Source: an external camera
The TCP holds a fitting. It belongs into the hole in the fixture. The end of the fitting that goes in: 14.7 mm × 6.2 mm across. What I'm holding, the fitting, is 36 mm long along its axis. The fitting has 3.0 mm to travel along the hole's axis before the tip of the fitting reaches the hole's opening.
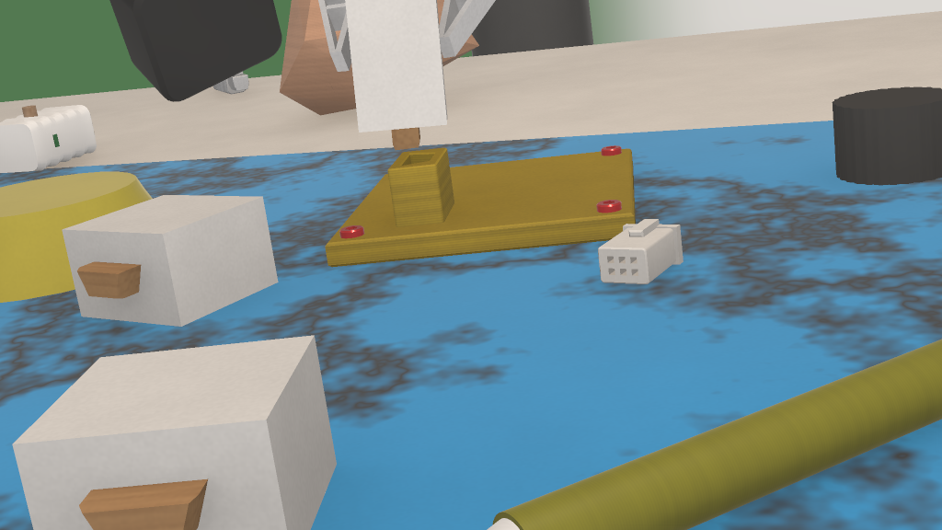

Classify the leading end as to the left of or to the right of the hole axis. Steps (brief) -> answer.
Leading end at (407, 146), hole at (417, 157)
Gap along the axis ≈ 3.0 mm
Pushed straight in, it lands at (409, 159)
Its miss has a component of 8.6 px to the left
Scale that way ≈ 4.17 px/mm
Offset = 8.6 / 4.17 = 2.1 mm
So: Left
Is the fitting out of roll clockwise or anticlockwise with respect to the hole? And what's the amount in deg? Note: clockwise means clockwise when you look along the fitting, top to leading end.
Anticlockwise, 8 deg
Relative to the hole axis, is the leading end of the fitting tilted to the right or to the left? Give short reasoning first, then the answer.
Leading end at (407, 146)
30 mm back along its center line: (395, 19)
If it were straight, that would be at (389, 20)
The difference has a component of 6.3 px to the right
At about 4.27 px/mm, that's 6.3 / 4.27 = 1.5 mm
Its top leans asin(1.5 / 30) = 3° that way, so its leading end points to the left
So: Left
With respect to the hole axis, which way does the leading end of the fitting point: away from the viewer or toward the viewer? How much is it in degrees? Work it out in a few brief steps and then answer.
If it were straight, the fitting would be seen about 80° from end-on
It's seen about 85° from end-on
Its top leans 85 - 80 = 5° away from the viewer, so its leading end points toward the viewer
So: Toward, 5 deg
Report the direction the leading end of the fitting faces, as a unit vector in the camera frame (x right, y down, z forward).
[0.09, 0.98, 0.18]
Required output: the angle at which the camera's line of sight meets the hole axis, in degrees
80 deg
